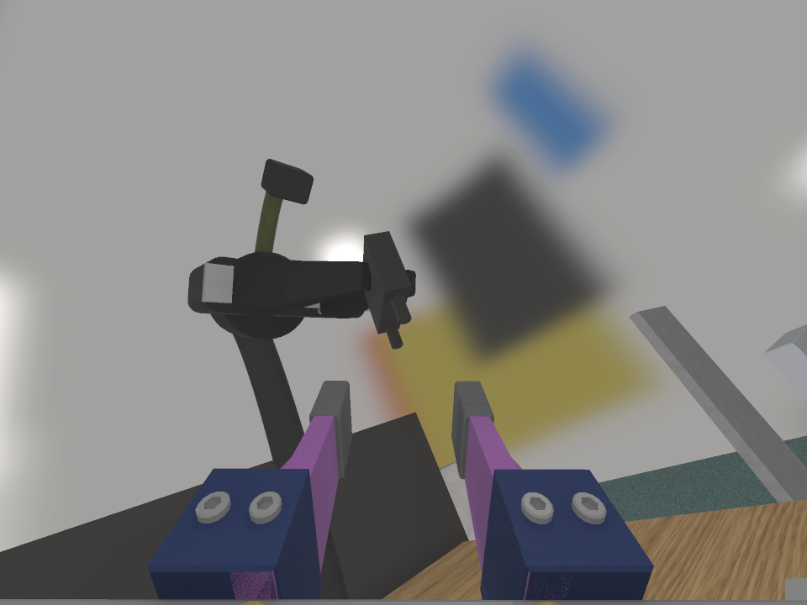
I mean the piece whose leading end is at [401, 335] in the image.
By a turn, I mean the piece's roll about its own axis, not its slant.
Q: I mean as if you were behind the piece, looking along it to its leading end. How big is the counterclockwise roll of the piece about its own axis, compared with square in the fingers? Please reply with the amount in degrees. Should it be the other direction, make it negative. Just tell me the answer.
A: -30

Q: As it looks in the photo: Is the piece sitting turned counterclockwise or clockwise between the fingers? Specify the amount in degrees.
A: counterclockwise, 30 deg
